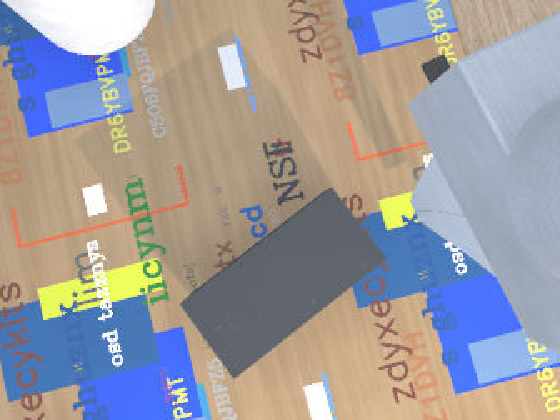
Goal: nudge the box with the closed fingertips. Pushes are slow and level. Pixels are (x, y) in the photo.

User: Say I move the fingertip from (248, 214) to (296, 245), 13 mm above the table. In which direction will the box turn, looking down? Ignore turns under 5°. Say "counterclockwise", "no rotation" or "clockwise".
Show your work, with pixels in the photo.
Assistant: In the photo, it goes mostly right.
The center of mass is at (282, 276).
The push's line passes above the center of mass.
Pushing right, above the center of mass, turns it clockwise.
Answer: clockwise
